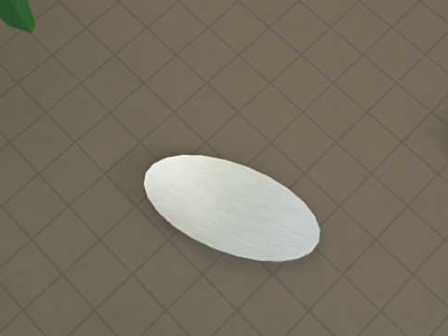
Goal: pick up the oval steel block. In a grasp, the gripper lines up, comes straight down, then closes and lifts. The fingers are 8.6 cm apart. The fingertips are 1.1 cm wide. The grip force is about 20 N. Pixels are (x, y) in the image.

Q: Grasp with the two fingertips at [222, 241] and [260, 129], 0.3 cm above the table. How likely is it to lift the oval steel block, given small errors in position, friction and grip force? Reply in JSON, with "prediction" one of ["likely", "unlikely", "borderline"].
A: {"prediction": "unlikely"}
